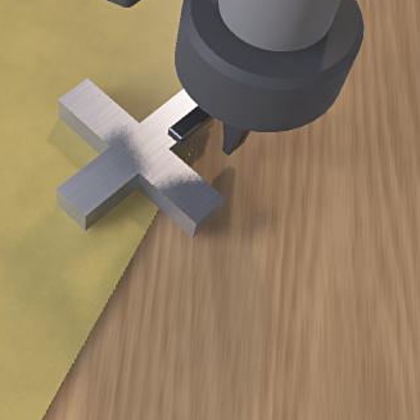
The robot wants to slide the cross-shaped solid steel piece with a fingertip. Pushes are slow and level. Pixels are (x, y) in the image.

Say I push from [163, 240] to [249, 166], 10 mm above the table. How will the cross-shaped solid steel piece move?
It slides, and turns counterclockwise by about 45° (seen from above).
